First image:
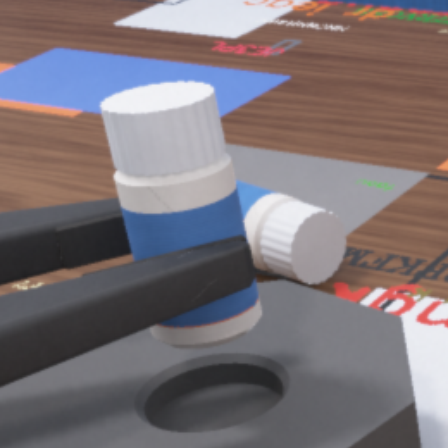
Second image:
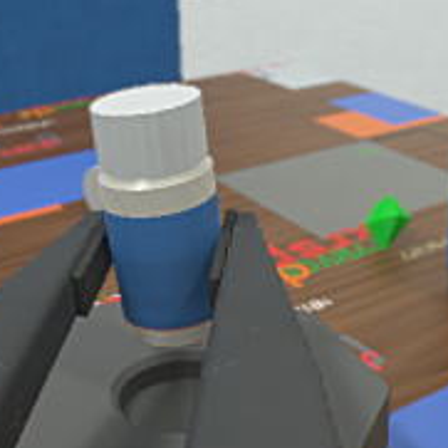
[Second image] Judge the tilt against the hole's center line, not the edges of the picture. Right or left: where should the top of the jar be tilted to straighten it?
right
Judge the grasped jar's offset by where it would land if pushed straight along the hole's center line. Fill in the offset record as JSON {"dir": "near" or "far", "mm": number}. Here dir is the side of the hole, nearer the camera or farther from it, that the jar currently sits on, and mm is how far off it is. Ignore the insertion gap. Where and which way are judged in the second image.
{"dir": "far", "mm": 1.7}
